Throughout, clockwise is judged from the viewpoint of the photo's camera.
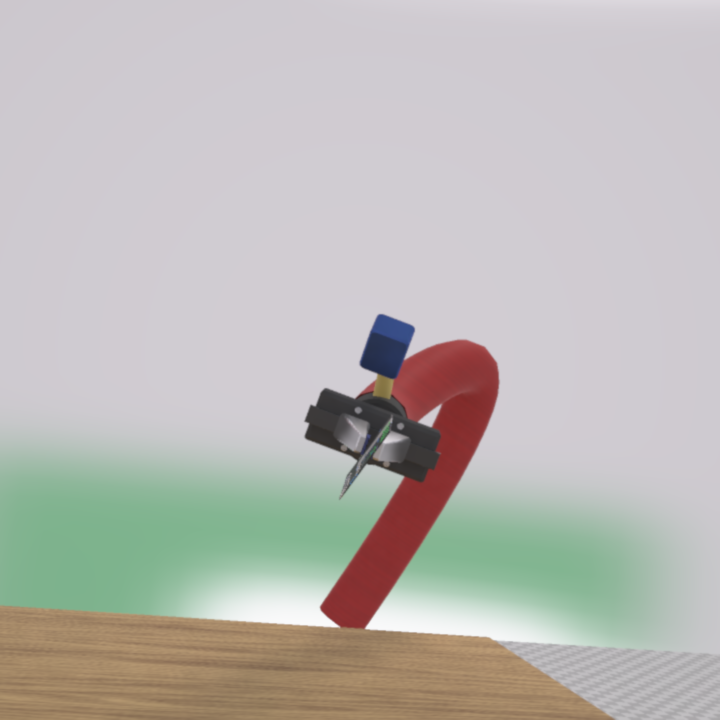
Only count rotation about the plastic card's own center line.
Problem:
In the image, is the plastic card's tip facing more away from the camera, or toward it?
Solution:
Toward
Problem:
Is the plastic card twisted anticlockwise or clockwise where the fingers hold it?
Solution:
Clockwise
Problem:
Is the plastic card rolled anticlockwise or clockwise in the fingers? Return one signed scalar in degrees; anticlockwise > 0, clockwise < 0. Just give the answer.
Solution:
-15.8
